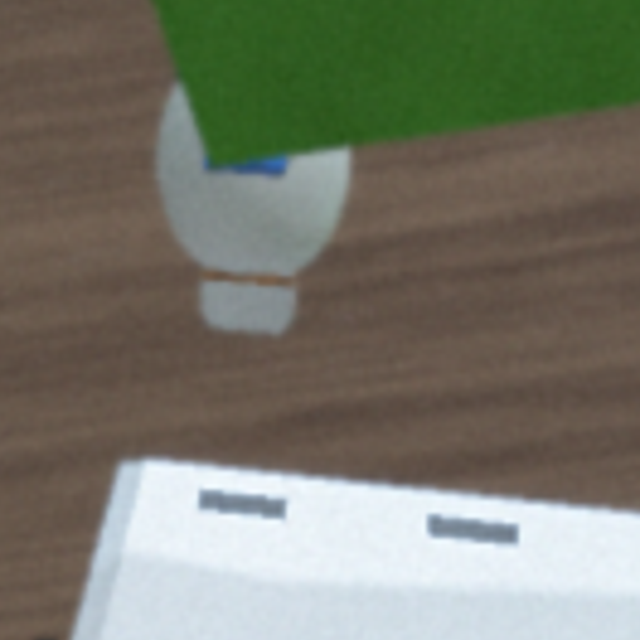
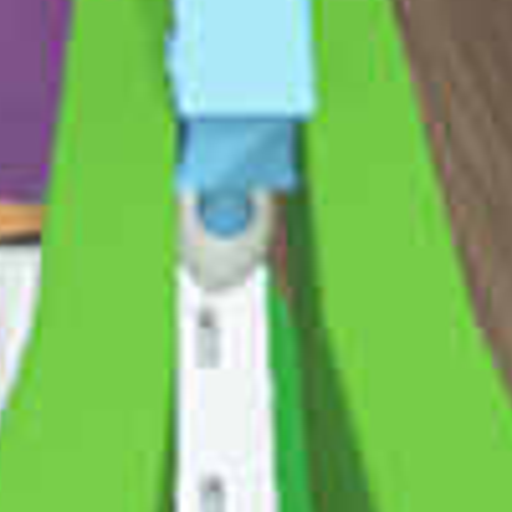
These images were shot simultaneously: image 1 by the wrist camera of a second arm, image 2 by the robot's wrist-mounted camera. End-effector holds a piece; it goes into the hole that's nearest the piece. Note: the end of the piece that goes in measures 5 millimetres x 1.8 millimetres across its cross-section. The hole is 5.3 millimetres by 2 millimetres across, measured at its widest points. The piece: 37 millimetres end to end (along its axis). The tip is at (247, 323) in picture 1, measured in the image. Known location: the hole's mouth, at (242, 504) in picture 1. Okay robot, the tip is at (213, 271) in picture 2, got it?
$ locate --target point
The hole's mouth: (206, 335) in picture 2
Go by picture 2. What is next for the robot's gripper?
It's lined up and straight, so slide it straight in.

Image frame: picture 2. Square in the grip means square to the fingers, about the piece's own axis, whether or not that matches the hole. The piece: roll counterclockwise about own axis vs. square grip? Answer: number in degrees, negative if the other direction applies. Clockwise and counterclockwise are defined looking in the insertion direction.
0
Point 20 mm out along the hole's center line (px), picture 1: (251, 219)
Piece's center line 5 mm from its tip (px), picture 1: (249, 248)
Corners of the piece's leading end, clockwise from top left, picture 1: (214, 313), (283, 320), (280, 334), (211, 327)
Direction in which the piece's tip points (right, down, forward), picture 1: [0.04, 0.82, 0.57]
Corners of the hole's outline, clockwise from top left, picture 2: (192, 303), (218, 303), (220, 368), (194, 368)
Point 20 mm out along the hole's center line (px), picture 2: (219, 234)
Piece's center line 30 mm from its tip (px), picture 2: (236, 84)
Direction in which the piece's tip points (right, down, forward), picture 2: [-0.01, 0.57, 0.82]
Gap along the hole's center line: 13 mm
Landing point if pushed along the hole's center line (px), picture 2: (205, 335)
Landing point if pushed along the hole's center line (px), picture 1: (241, 505)
